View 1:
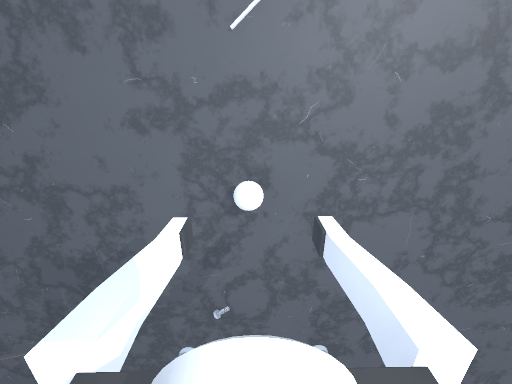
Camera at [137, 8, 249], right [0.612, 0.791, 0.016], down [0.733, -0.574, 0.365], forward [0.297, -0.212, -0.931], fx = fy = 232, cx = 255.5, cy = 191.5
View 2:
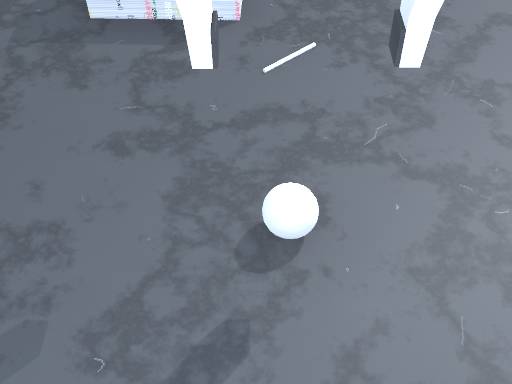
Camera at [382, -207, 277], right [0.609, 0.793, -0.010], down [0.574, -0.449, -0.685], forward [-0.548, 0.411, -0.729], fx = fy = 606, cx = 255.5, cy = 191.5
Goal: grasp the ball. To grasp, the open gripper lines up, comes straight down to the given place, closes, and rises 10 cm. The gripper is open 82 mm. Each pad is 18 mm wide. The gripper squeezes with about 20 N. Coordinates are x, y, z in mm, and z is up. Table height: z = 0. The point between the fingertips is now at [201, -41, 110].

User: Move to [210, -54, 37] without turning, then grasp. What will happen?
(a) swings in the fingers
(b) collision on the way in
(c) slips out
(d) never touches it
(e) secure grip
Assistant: d

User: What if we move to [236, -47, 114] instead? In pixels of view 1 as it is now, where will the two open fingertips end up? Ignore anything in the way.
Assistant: [219, 270] and [333, 268]

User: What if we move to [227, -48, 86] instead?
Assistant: [215, 240] and [315, 239]

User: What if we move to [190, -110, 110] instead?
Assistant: [112, 270] and [225, 268]

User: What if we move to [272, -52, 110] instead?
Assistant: [245, 299] and [350, 297]

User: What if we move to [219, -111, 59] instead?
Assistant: [165, 253] and [250, 252]

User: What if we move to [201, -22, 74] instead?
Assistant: [220, 193] and [321, 192]

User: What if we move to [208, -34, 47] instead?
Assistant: [219, 195] and [306, 194]

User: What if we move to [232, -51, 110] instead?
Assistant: [212, 266] and [324, 265]
